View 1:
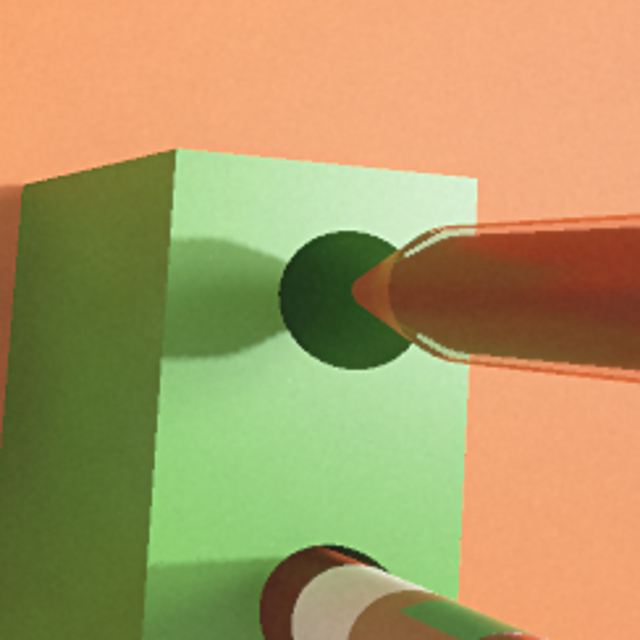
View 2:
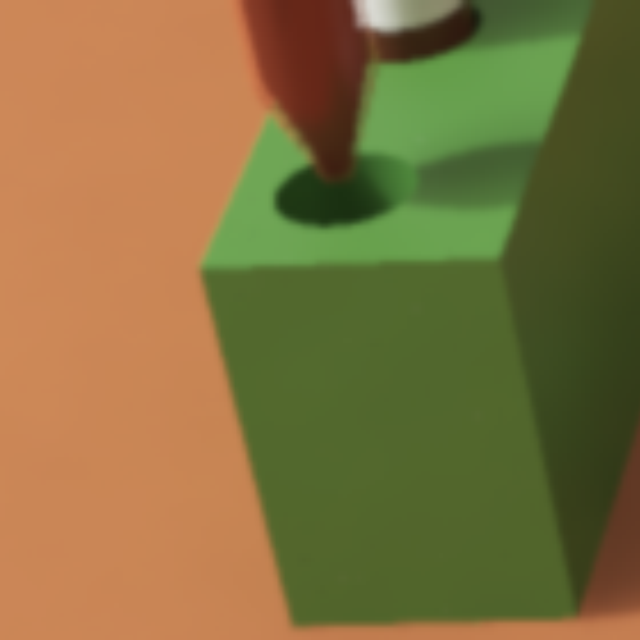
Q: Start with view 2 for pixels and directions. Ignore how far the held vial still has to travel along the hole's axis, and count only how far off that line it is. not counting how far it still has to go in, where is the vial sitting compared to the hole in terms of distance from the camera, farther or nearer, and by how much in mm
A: nearer, 1.1 mm
